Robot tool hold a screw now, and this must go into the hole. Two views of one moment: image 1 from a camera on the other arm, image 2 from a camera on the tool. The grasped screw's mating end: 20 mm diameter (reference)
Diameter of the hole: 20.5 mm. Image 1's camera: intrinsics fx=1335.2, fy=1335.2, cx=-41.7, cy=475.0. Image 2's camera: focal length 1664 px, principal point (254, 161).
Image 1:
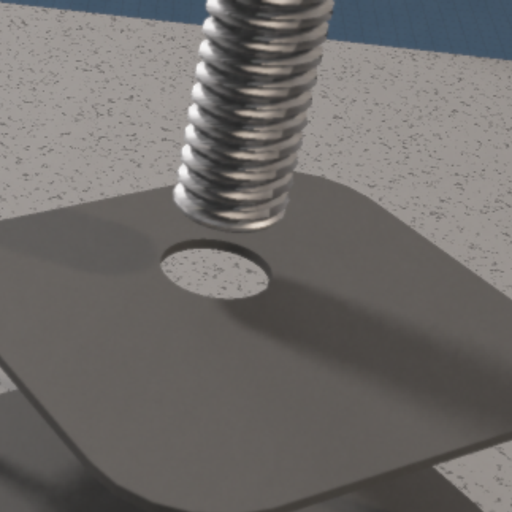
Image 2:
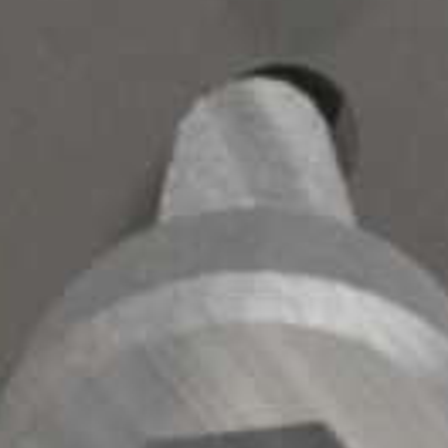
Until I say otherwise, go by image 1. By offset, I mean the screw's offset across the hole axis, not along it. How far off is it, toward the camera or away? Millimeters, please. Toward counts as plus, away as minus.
+3.9 mm
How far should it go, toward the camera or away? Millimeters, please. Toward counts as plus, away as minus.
-3.9 mm
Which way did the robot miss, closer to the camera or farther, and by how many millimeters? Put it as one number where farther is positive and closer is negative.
-3.9 mm
